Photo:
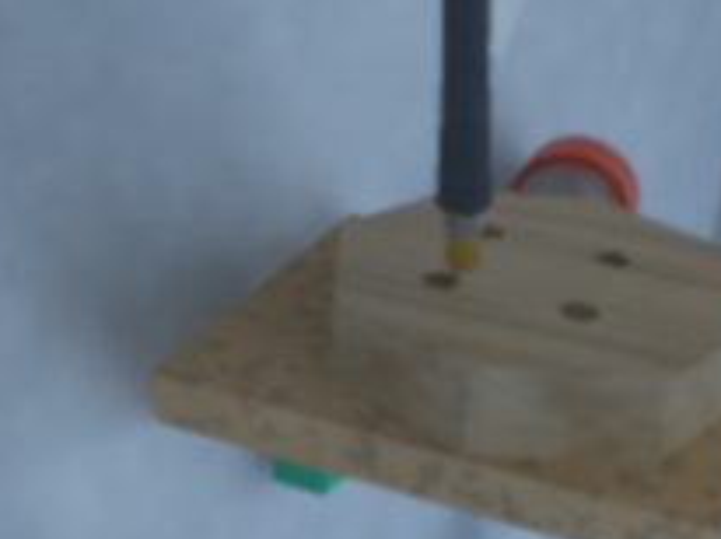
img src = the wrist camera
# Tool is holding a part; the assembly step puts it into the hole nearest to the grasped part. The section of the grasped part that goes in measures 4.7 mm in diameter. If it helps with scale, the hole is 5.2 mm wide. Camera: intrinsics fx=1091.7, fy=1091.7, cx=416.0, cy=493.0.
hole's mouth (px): [442, 279]
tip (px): [463, 261]
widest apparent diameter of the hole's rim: 39 px
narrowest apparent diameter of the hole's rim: 16 px
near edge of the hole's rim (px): [441, 287]
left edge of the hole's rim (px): [422, 277]
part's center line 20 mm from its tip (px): [464, 123]
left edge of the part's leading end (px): [445, 261]
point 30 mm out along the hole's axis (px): [464, 41]
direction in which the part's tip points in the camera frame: [0.02, 0.64, 0.77]
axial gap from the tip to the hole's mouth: 3.0 mm
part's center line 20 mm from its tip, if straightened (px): [479, 105]
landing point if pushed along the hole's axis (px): [461, 282]
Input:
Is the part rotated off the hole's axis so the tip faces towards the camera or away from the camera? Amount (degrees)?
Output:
15° away
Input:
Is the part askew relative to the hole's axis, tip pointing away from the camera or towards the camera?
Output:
away
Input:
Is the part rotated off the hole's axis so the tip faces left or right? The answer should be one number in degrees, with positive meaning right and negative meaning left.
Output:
4
